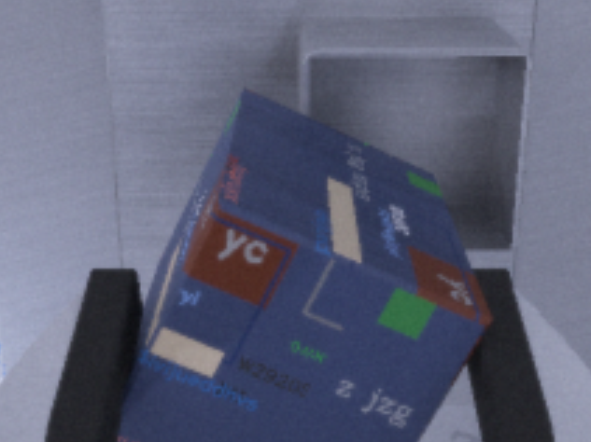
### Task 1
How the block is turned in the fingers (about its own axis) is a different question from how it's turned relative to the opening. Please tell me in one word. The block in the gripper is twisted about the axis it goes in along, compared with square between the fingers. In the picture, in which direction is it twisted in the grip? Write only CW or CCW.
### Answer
CW

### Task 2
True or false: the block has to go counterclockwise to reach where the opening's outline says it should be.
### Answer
True.

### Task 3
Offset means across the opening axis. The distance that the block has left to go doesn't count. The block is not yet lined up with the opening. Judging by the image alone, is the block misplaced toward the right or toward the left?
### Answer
Toward the left

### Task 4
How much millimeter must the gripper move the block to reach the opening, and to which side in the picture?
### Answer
23.2 mm to the right

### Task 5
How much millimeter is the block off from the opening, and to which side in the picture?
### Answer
23.2 mm to the left

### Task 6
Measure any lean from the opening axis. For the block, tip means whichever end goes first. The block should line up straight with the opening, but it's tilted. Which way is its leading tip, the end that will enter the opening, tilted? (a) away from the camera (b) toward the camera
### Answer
a

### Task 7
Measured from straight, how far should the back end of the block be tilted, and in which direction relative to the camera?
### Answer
2°, away from the camera

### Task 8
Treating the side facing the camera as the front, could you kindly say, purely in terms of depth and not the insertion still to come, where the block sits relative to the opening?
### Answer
Behind it

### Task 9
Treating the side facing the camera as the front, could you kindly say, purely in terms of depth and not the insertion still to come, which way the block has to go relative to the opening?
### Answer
Toward the front

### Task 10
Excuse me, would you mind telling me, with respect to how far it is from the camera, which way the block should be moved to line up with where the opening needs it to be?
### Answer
Nearer the camera
